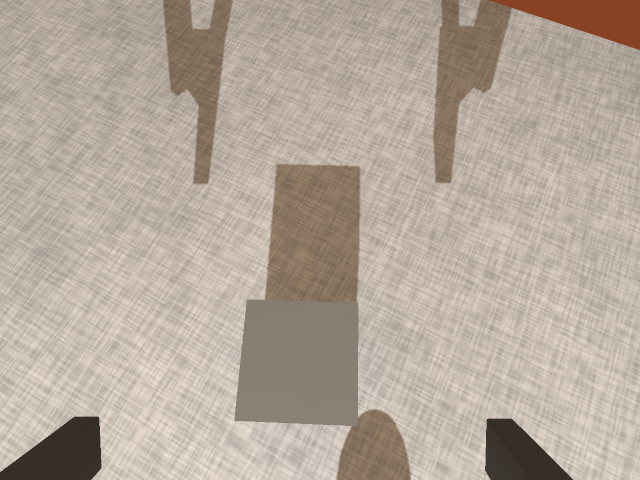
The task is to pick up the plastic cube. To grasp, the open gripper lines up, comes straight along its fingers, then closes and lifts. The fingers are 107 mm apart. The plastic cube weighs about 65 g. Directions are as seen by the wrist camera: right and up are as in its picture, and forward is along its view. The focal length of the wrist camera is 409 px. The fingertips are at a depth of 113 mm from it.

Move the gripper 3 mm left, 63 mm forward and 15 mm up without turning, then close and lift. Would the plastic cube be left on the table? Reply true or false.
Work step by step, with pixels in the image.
Open fingertips: [171, 335] and [419, 336]
Their height above the table: 12 mm
Way in: clear.
The fingers overlap it by 36 mm from their tips.
Width at the pads: 41 mm
Once gripped, the pads press on it head-on.
Weight: about 65 g
Center of mass: [302, 363]
The pads can hold that.
Answer: false

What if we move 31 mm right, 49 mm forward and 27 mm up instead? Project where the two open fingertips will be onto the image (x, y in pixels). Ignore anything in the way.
[243, 314] and [513, 315]
